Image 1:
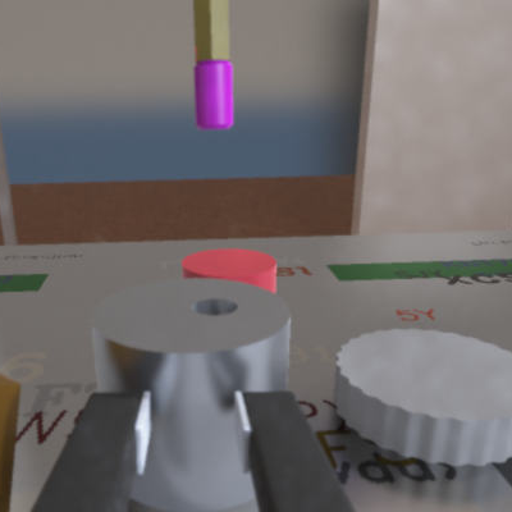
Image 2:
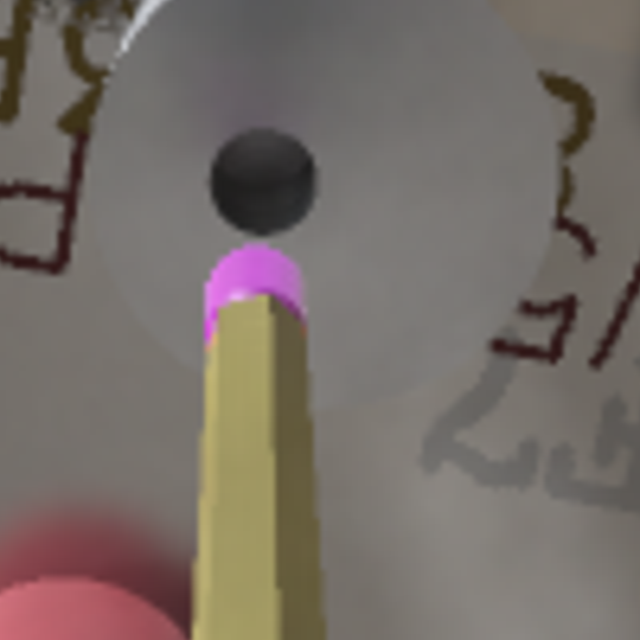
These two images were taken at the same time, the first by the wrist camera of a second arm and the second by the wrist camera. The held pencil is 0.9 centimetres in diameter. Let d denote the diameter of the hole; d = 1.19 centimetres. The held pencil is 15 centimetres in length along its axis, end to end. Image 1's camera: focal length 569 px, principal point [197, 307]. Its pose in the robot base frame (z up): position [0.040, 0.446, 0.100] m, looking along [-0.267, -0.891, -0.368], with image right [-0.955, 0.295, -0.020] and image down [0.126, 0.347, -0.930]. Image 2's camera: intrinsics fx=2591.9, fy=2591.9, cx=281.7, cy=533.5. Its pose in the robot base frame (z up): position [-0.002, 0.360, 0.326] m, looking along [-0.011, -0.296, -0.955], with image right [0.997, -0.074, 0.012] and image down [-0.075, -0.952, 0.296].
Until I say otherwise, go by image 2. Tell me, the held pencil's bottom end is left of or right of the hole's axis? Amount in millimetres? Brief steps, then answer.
Leading end at [256, 290], hole at [263, 182]
Gap along the axis ≈ 44.8 mm
Pushed straight in, it lands at [255, 205]
Its miss has a component of 8.4 px left
Scale that way ≈ 9.13 px/mm
Offset = 8.4 / 9.13 = 0.9 mm
=> Left, 0.9 mm
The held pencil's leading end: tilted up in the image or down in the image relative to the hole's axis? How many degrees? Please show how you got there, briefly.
Leading end at [256, 290]
50 mm back along its center line: [257, 483]
If it were straight, that would be at [257, 428]
The difference has a component of 56.3 px down in the image
At about 12.84 px/mm, that's 56.3 / 12.84 = 4.4 mm
Its tail end leans asin(4.4 / 50) = 5° that way, so its leading end points up in the image
=> Up, 5°
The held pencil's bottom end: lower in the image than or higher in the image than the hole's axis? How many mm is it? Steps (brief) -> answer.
Leading end at [256, 290], hole at [263, 182]
Gap along the axis ≈ 44.8 mm
Pushed straight in, it lands at [255, 205]
Its miss has a component of 23.5 px down in the image
Scale that way ≈ 9.07 px/mm
Offset = 23.5 / 9.07 = 2.6 mm
=> Lower, 2.6 mm
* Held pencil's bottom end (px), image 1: [214, 129]
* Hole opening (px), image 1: [215, 306]
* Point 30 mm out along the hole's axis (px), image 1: [214, 193]
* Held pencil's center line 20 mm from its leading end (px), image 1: [211, 38]
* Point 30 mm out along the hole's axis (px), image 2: [265, 233]
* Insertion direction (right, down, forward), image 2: [-0.01, -0.30, 0.96]
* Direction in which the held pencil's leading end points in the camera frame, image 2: [-0.01, -0.38, 0.93]
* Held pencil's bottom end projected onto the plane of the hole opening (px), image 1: [215, 303]
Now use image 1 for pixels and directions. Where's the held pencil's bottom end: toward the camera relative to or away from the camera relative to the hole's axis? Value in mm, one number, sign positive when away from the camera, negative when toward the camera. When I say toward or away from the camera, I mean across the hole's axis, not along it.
2.7
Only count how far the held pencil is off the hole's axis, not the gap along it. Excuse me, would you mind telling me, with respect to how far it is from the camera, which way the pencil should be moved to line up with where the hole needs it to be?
Nearer the camera
